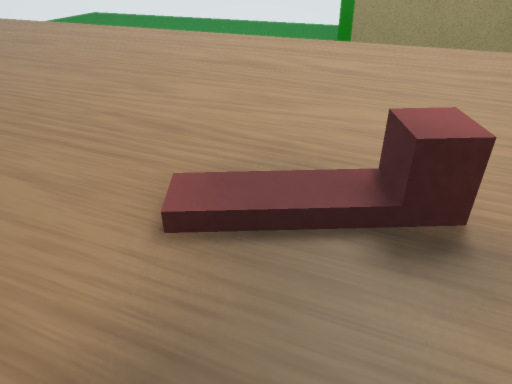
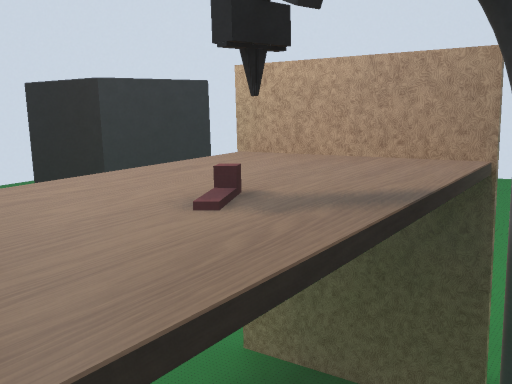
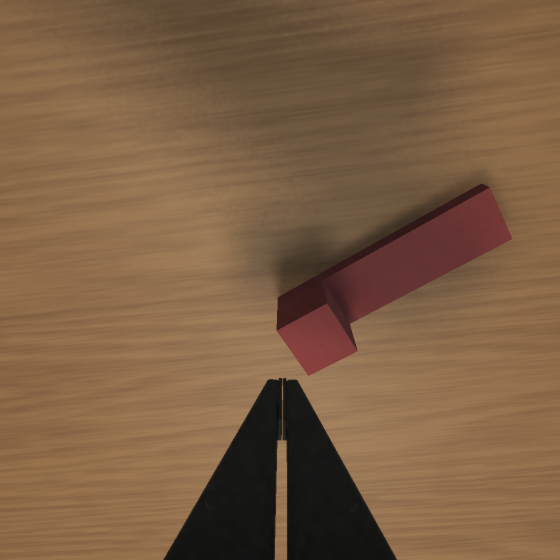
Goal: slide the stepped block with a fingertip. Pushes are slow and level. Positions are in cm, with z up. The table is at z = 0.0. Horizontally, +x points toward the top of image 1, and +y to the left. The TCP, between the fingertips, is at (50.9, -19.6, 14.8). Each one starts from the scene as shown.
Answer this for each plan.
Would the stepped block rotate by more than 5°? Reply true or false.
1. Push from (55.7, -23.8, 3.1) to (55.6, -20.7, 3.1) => false
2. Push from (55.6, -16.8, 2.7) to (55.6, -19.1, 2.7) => false
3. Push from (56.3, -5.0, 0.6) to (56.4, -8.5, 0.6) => false
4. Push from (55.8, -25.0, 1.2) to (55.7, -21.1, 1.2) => false
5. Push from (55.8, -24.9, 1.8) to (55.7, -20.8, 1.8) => false
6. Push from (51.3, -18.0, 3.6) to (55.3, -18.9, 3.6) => true
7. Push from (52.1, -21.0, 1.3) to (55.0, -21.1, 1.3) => true
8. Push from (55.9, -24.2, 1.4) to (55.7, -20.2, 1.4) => false
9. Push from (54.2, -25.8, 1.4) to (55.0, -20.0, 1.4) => false
